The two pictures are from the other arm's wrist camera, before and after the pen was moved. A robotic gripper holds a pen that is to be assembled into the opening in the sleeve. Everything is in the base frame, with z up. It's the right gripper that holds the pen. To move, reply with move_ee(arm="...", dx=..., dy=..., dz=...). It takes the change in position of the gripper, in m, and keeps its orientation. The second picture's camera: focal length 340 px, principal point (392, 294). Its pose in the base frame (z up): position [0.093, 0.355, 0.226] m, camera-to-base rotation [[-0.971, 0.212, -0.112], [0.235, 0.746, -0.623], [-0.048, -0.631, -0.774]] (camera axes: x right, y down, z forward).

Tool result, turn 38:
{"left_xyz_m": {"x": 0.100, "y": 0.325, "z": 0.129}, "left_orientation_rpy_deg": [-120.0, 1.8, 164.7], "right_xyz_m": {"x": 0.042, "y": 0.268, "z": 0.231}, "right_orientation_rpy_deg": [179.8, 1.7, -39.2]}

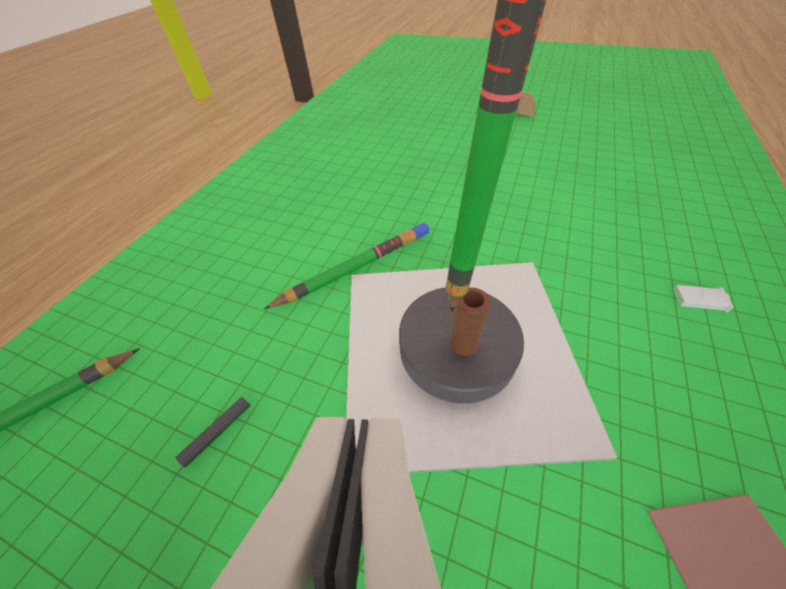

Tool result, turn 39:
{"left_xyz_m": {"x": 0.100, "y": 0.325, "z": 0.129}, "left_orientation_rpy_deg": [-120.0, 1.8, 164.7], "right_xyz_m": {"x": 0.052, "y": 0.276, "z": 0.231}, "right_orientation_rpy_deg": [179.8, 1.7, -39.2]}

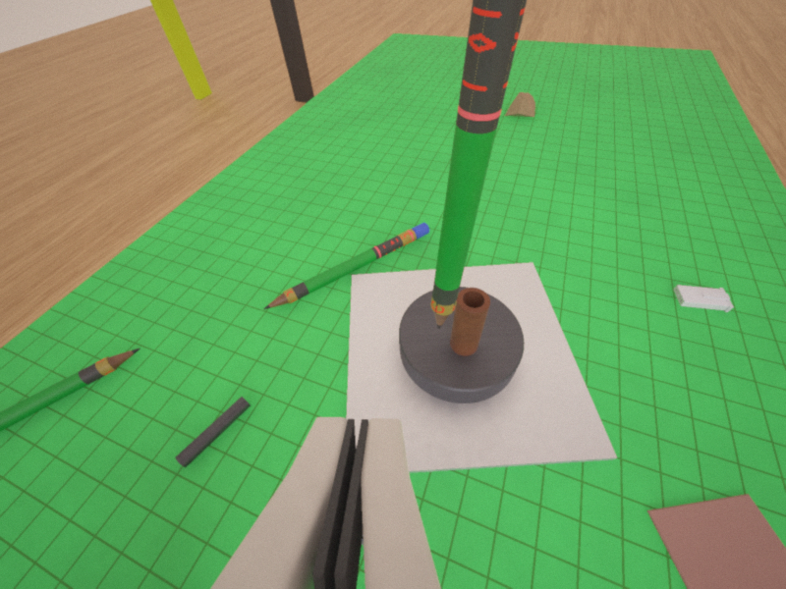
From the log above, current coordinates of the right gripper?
{"x": 0.052, "y": 0.276, "z": 0.231}
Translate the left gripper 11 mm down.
move_ee(arm="left", dx=0.000, dy=0.000, dz=-0.011)
